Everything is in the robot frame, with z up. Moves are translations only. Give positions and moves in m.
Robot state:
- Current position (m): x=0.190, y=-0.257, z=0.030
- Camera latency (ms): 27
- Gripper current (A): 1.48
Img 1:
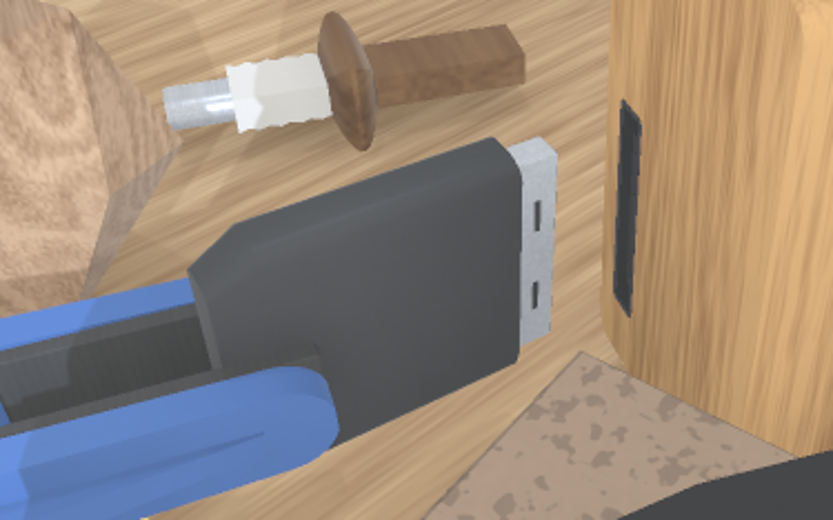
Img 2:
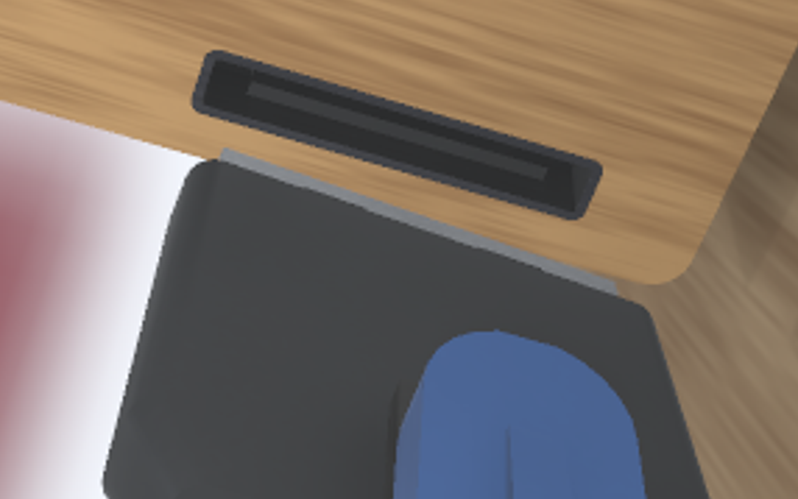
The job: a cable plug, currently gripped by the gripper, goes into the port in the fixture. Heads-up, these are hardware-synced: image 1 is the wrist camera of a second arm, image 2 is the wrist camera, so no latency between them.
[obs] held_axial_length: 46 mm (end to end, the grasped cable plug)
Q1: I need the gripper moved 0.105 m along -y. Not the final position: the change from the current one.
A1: x=0.000, y=-0.105, z=0.000
